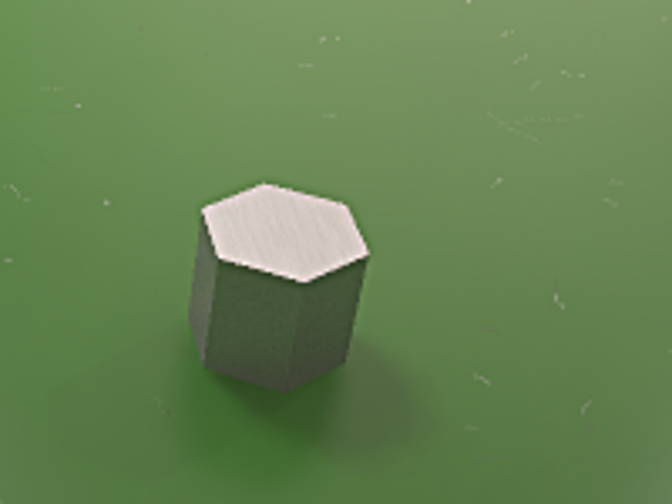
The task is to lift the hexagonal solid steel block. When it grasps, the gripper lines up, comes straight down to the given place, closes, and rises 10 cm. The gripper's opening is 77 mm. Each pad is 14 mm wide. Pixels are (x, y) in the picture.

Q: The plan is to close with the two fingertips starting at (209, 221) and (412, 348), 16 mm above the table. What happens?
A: It's held firmly, and lifts cleanly.
